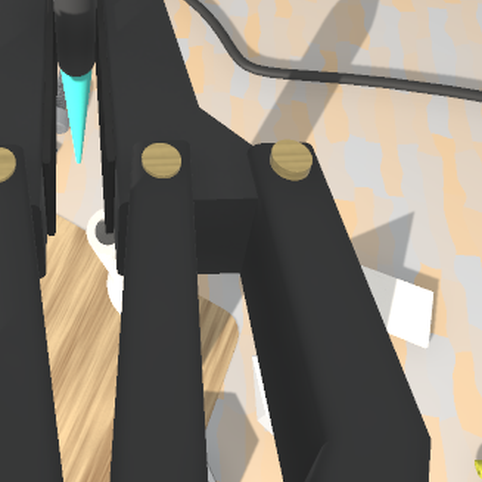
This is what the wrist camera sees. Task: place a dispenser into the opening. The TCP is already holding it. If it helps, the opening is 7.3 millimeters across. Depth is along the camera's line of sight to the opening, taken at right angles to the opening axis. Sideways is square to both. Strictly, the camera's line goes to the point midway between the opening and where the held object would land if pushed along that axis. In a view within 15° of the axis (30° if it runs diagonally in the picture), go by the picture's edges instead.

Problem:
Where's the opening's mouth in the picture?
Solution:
[108, 230]
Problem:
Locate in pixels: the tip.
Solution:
[78, 161]
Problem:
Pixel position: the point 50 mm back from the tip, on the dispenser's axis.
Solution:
[76, 59]
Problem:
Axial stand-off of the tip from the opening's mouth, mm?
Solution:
34 mm
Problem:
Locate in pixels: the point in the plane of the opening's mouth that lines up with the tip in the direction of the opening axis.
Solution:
[101, 204]
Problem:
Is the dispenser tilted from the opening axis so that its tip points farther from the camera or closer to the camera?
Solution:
farther
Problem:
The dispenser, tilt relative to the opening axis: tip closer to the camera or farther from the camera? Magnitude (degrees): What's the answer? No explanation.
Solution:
farther, 5°
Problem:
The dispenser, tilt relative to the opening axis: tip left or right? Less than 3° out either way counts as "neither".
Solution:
left
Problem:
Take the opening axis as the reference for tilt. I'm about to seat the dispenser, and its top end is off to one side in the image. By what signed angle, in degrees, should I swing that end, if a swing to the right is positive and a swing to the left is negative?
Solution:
-9°
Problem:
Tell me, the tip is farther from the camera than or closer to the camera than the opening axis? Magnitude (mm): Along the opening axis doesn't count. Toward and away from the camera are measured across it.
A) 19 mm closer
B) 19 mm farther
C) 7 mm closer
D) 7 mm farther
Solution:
D
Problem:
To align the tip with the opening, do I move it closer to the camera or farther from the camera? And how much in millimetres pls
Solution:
closer, 7 mm
